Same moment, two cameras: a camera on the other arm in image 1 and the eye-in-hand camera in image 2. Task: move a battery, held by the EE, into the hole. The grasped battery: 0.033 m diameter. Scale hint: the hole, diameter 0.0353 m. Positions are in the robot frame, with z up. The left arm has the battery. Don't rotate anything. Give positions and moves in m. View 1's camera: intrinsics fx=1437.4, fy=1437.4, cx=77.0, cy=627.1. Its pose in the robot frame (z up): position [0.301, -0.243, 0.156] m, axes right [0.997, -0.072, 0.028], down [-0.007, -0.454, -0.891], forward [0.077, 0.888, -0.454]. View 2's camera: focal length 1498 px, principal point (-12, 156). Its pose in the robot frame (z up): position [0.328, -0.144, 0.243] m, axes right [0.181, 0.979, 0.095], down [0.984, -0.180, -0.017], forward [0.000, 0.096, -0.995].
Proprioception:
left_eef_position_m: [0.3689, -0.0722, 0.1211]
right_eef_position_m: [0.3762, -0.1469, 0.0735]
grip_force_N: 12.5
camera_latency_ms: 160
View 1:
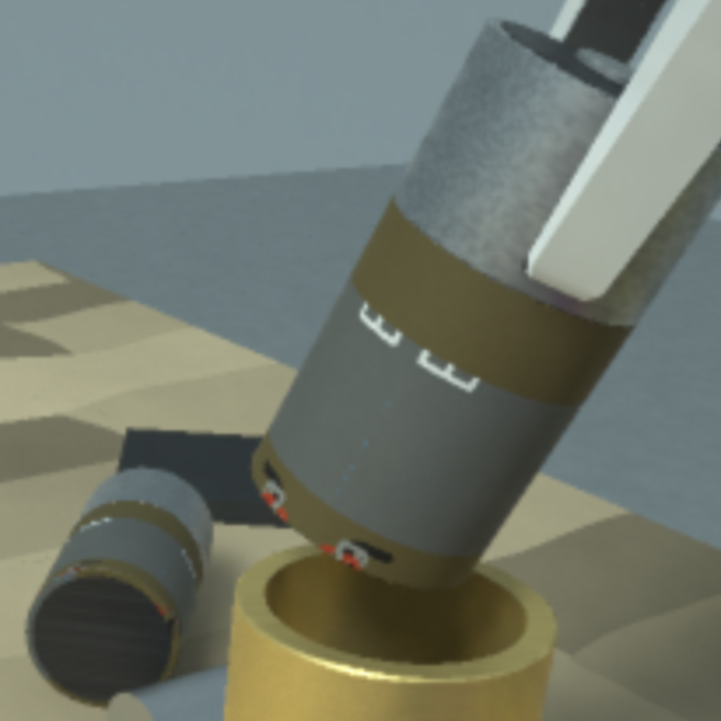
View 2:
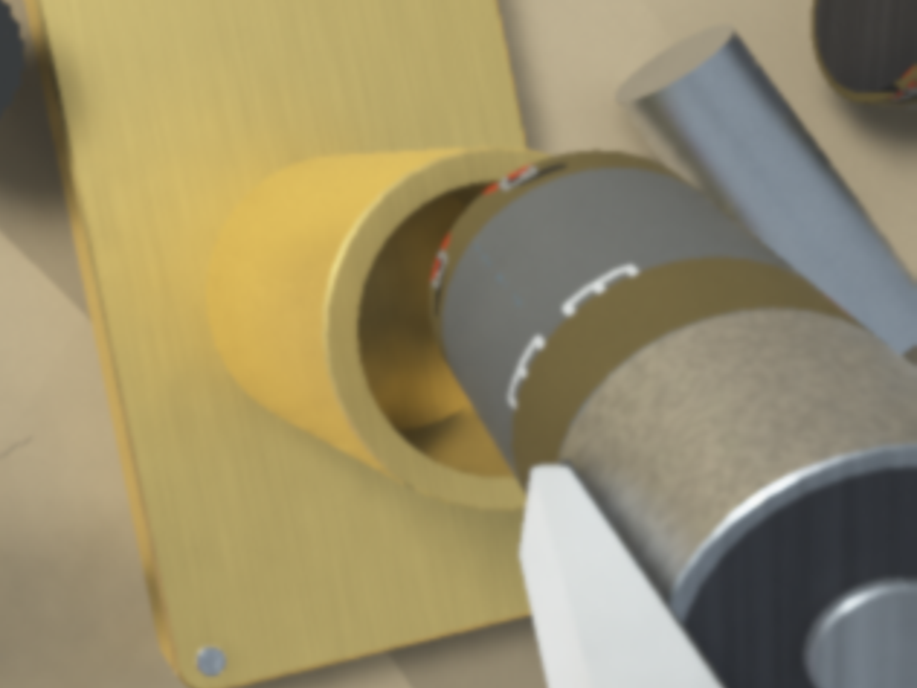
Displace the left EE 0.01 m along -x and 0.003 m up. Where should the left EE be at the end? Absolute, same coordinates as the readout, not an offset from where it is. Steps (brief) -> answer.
Now at [0.3689, -0.0722, 0.1211]
Move by [-0.0100, 0.0000, 0.0030]
x: 0.3689 - 0.0100 = 0.3589
y: -0.0722 + 0.0000 = -0.0722
z: 0.1211 + 0.0030 = 0.1241
=> [0.3589, -0.0722, 0.1241]
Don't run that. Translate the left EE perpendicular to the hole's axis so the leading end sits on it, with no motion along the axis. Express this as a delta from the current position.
[0.0048, -0.0047, 0.0000]
